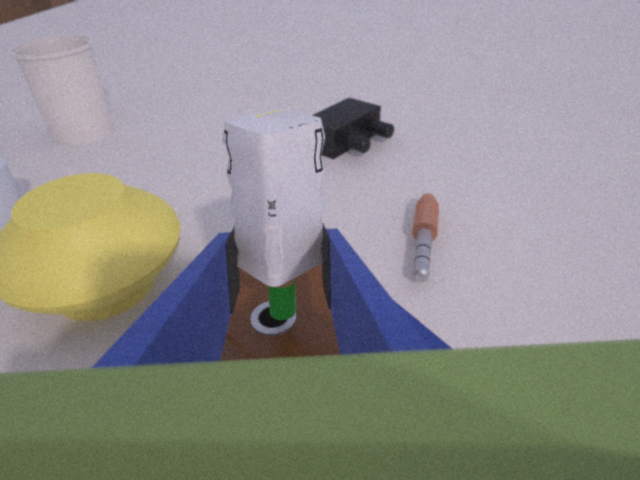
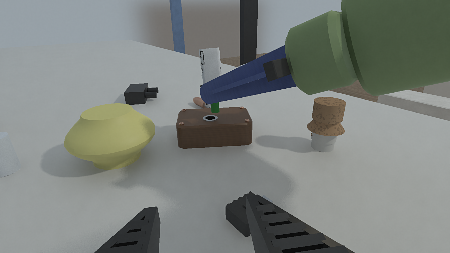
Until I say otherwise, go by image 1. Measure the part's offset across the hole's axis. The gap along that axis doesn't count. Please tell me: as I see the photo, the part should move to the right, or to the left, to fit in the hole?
To the left
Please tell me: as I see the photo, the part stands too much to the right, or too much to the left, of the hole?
Too much to the right
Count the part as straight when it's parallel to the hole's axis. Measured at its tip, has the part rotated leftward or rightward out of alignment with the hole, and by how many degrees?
Leftward, 3°
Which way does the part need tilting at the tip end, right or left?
Right
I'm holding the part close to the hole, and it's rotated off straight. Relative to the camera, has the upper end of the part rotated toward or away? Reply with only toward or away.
away
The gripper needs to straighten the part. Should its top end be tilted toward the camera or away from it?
toward
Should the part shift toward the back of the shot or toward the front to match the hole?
Toward the back
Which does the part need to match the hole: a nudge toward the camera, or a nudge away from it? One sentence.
It needs a nudge away from the camera.
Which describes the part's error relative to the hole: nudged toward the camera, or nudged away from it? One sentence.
It's nudged toward the camera.
